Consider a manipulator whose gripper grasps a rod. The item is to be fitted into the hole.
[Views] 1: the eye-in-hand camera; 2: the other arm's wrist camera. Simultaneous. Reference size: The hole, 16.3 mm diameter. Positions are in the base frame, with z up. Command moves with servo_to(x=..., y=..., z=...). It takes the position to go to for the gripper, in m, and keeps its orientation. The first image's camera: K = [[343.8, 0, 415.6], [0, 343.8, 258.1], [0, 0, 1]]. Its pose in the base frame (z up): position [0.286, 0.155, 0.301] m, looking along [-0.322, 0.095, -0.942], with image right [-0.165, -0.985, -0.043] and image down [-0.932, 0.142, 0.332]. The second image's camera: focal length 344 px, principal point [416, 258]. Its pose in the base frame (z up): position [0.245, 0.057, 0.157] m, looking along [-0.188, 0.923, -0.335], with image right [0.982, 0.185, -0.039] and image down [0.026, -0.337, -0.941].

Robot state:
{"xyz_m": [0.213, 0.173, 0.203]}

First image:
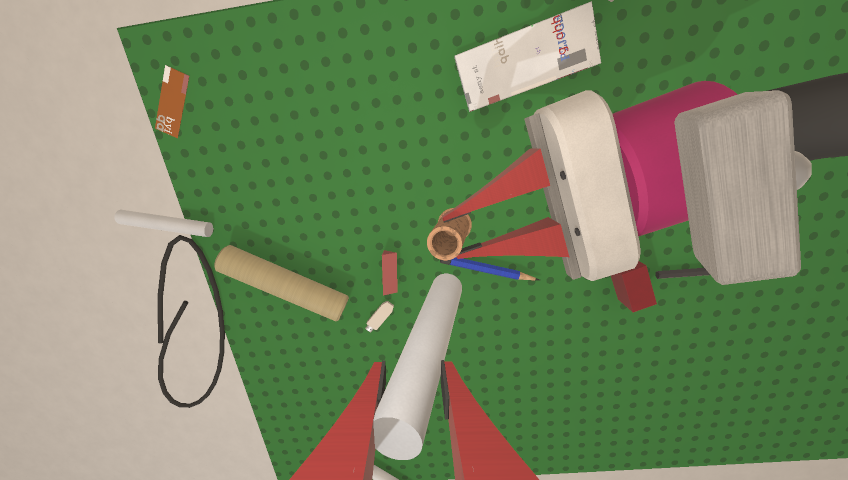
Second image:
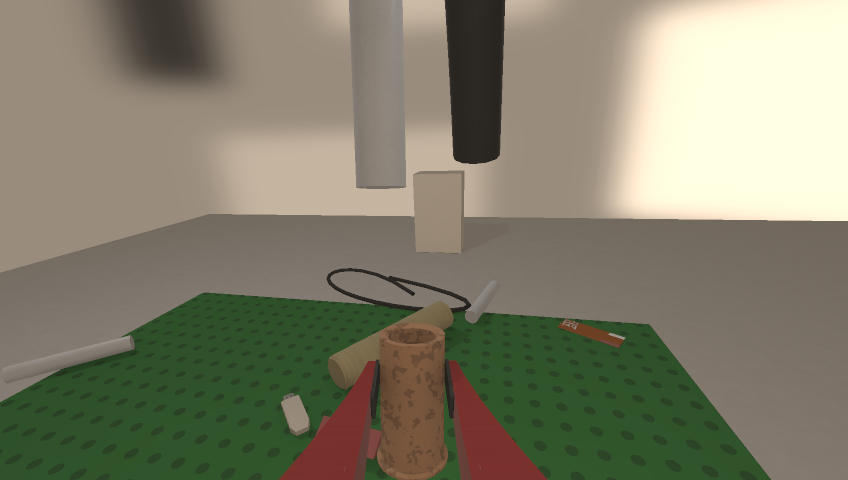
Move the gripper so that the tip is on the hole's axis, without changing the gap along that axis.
servo_to(x=0.221, y=0.181, z=0.201)
